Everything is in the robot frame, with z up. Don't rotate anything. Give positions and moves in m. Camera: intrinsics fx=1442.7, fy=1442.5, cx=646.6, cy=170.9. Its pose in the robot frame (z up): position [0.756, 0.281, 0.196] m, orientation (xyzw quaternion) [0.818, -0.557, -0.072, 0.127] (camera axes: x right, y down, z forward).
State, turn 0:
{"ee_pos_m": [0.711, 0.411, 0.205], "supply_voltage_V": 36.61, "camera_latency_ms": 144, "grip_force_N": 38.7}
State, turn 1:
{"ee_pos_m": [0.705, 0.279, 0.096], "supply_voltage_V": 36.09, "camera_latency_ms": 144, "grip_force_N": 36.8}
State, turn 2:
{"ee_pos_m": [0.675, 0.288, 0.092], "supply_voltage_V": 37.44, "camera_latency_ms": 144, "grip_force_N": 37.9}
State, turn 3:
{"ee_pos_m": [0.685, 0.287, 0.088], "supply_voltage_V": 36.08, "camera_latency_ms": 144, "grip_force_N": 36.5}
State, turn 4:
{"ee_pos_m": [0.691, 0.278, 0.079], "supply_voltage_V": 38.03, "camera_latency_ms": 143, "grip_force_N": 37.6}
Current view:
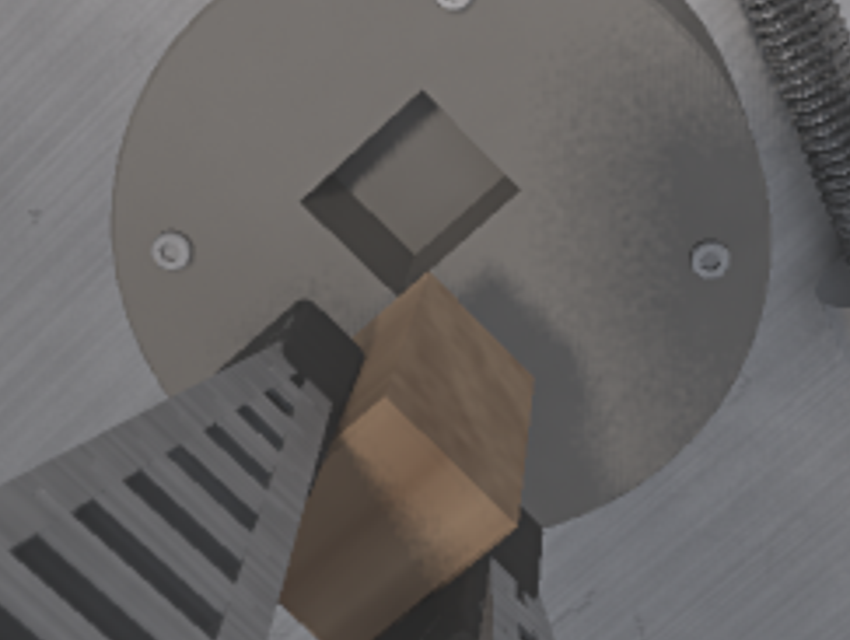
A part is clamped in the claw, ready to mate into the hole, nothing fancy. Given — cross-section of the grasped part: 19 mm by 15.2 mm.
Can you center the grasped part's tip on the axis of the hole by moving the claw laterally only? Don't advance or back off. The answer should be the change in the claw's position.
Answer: [0.006, 0.007, 0.000]
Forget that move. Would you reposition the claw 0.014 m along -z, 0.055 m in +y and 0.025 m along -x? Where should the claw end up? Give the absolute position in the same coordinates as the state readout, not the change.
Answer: [0.666, 0.333, 0.065]
